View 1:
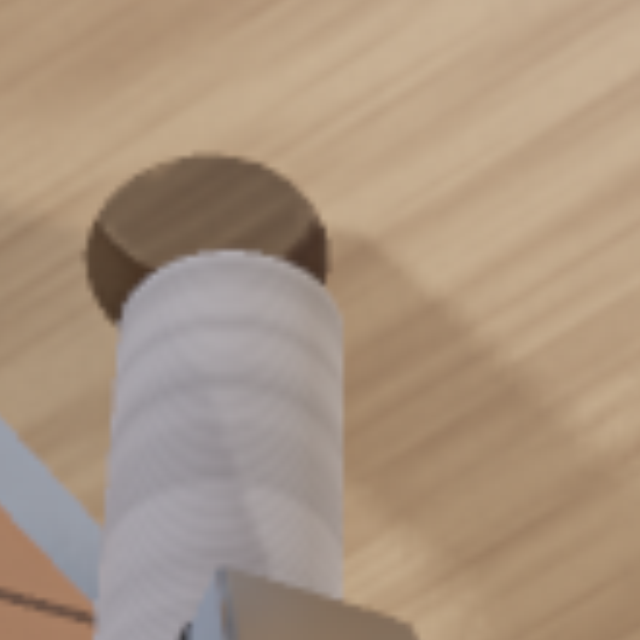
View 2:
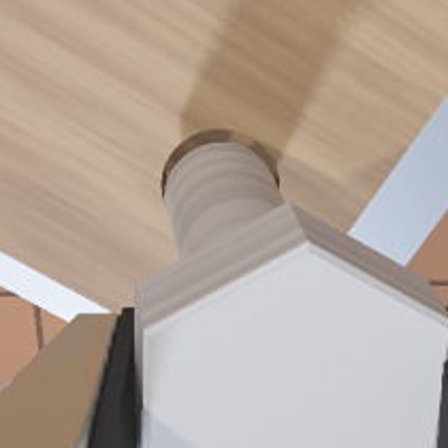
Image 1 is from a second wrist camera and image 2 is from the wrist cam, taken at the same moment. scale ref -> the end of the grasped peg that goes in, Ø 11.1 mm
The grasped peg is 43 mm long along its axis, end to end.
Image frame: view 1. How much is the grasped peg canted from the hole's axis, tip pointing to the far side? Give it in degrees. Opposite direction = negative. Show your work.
Tip at (231, 337)
10 mm back along its center line: (225, 486)
If it were straight, that would be at (236, 464)
The difference has a component of 23.1 px to the far side
At about 17.63 px/mm, that's 23.1 / 17.63 = 1.3 mm
Its rear end leans asin(1.3 / 10) = 7° that way, so its tip points to the near side
So: -7
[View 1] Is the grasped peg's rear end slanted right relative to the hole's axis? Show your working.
Tip at (231, 337)
10 mm back along its center line: (225, 486)
If it were straight, that would be at (236, 464)
The difference has a component of 11.1 px left
At about 21.52 px/mm, that's 11.1 / 21.52 = 0.5 mm
Its rear end leans asin(0.5 / 10) = 3° that way, so its tip points right
So: No
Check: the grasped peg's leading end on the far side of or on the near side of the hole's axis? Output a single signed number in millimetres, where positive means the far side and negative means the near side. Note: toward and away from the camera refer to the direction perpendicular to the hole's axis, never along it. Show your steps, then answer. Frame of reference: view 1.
View 1: tip at (231, 337), hole at (207, 258)
View 2: tip at (220, 196), hole at (220, 186)
Let g be the gap along the axis, d the offset away from view 1's camera, and s the offset to the right in view 1
s ≈ 1.1 mm
In view 1 it looks 3.8 mm out along the axis: 0.56 g + 0.83 d = 3.8
In view 2 it looks 1.0 mm out along the axis: 0.35 g - 0.4 d - 0.84 s = 1.0
Solving: g = 6.1 mm, d = 0.5 mm
So: 0.5
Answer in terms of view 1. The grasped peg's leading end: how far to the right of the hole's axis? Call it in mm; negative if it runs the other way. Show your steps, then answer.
Tip at (231, 337), hole at (207, 258)
Gap along the axis ≈ 6.0 mm
Pushed straight in, it lands at (229, 266)
Its miss has a component of 21.7 px right
Scale that way ≈ 19.84 px/mm
Offset = 21.7 / 19.84 = 1.1 mm
So: 1.1
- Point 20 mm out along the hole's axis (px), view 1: (213, 510)
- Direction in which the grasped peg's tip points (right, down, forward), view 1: [0.00, -0.51, 0.86]
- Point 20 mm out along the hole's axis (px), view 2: (218, 265)
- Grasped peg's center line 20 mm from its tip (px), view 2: (250, 278)
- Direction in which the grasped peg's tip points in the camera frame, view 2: [-0.19, -0.47, 0.86]
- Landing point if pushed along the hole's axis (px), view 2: (220, 175)
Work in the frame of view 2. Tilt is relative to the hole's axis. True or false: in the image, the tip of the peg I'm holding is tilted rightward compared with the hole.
False
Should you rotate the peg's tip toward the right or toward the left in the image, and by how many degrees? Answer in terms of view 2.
Toward the right, 8°
